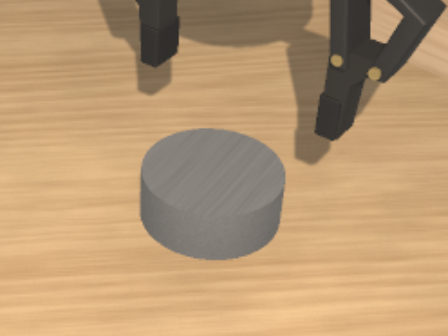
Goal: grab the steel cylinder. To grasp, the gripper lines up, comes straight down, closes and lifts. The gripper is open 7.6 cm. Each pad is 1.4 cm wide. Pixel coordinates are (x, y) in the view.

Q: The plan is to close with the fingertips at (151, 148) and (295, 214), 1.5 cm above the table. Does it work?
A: Yes.
